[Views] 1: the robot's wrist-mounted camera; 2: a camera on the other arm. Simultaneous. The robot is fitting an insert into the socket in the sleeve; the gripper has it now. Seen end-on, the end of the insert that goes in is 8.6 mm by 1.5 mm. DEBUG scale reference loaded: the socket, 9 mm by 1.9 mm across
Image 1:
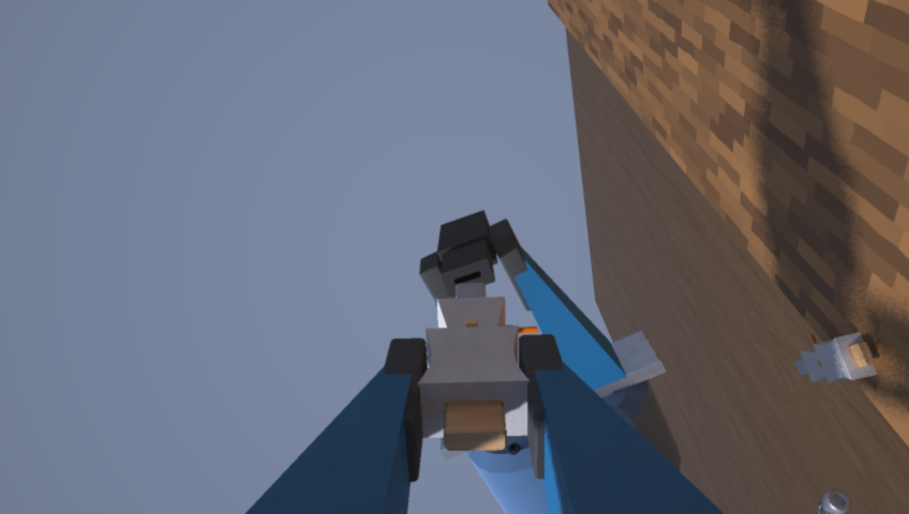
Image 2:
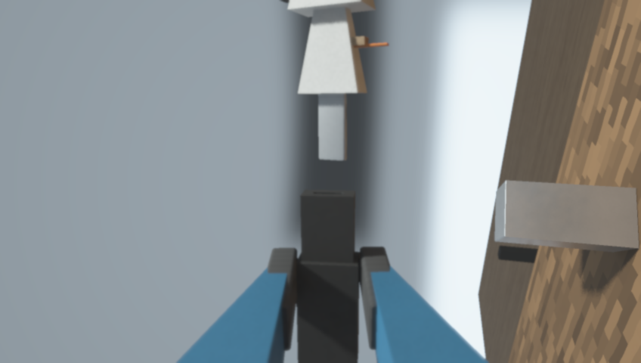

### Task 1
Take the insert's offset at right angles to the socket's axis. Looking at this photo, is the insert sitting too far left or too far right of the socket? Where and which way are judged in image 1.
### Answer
It's sitting too far right.

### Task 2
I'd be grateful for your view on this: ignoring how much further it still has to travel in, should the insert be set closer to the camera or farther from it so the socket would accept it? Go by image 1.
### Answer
farther

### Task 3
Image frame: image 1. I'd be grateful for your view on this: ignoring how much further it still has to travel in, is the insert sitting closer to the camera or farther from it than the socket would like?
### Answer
closer

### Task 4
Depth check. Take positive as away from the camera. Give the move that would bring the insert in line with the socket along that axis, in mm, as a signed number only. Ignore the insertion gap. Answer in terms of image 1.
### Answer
+1.3

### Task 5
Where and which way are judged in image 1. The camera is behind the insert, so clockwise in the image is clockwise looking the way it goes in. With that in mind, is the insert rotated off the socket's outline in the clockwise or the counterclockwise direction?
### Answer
It's rotated off in the clockwise direction.
